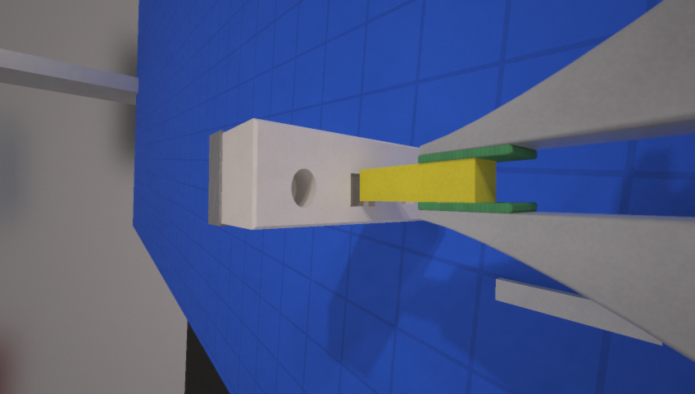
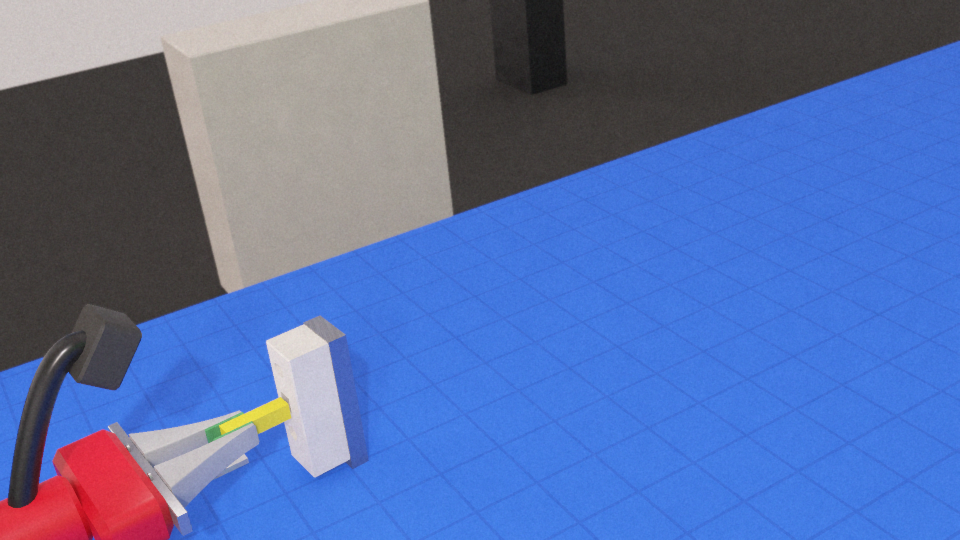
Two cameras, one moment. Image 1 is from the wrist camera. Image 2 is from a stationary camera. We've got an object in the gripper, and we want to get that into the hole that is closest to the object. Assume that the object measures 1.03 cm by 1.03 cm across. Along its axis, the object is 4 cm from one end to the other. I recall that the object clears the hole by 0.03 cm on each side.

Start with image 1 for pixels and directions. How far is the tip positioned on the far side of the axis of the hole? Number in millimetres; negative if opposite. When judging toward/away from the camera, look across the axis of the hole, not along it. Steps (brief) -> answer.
Image 1: tip at (371, 185), hole at (363, 190)
Image 2: tip at (286, 407), hole at (286, 402)
Let g be the gap along the axis, d the offset away from image 1's camera, and s the offset downward in image 1
s ≈ -1.5 mm
In image 1 it looks 2.8 mm out along the axis: 0.67 g + 0.74 d + 0.01 s = 2.8
In image 2 it looks 1.3 mm out along the axis: 0.96 g + 0.16 d + 0.24 s = 1.3
Solving: g = 1.3 mm, d = 2.6 mm
Answer: 2.6
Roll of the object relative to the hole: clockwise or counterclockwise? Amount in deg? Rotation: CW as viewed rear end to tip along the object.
1° counterclockwise
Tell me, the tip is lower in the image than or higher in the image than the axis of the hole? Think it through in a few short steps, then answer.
Tip at (371, 185), hole at (363, 190)
Gap along the axis ≈ 1.3 mm
Pushed straight in, it lands at (368, 185)
Its miss has a component of 4.4 px up in the image
Scale that way ≈ 2.94 px/mm
Offset = 4.4 / 2.94 = 1.5 mm
Answer: Higher
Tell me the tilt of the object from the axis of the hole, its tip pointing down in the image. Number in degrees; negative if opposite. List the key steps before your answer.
Tip at (371, 185)
30 mm back along its center line: (449, 182)
If it were straight, that would be at (449, 182)
The difference has a component of 0.0 px down in the image
At about 3.77 px/mm, that's 0.0 / 3.77 = 0.0 mm
Its rear end leans asin(0.0 / 30) = 0° that way
Answer: 0
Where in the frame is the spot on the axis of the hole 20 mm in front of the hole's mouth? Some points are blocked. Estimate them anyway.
(409, 189)
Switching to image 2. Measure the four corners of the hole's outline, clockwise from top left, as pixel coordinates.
(280, 390), (288, 398), (291, 413), (283, 405)
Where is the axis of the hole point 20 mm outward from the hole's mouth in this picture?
(255, 416)
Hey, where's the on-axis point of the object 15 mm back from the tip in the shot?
(263, 418)
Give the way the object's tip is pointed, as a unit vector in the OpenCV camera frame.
[0.79, -0.35, 0.49]
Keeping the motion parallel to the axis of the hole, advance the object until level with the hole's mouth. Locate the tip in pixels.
(288, 406)
